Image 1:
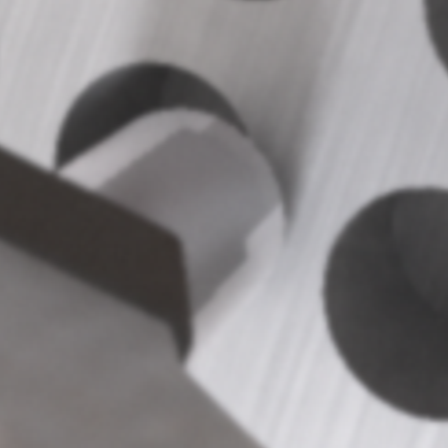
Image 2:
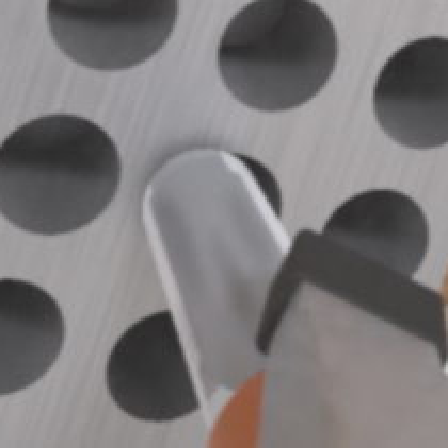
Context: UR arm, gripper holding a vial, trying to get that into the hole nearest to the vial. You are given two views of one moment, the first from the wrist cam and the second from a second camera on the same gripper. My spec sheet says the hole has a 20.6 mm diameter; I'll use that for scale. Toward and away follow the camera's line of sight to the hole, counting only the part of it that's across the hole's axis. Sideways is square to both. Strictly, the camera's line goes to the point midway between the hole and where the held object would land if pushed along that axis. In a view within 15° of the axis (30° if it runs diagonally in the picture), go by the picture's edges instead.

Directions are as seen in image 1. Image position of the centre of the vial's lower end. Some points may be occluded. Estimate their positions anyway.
(188, 210)

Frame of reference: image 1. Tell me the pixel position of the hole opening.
(153, 171)

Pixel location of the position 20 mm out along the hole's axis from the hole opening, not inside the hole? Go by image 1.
(88, 206)

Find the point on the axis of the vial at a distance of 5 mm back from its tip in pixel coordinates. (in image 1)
(174, 223)

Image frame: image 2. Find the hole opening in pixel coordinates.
(222, 211)

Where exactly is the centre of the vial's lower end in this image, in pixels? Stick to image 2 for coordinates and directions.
(200, 202)

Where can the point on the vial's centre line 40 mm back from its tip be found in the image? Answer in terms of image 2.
(248, 314)

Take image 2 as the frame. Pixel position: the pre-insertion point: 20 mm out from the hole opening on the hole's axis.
(247, 267)

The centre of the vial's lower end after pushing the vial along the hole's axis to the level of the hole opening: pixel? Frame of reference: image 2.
(197, 197)

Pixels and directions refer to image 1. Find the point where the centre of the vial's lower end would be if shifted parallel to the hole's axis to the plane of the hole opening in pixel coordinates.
(194, 207)

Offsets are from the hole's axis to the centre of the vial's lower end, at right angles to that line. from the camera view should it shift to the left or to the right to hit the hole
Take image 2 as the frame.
to the right

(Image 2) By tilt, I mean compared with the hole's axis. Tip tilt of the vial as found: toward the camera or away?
As found, the tip is tilted 3.1° away from the camera.

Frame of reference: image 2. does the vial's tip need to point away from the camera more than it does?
no

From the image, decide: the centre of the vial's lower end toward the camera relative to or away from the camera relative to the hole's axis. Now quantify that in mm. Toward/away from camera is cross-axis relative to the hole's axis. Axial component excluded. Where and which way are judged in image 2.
toward, 4.2 mm

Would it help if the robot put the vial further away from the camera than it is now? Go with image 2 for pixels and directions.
Yes
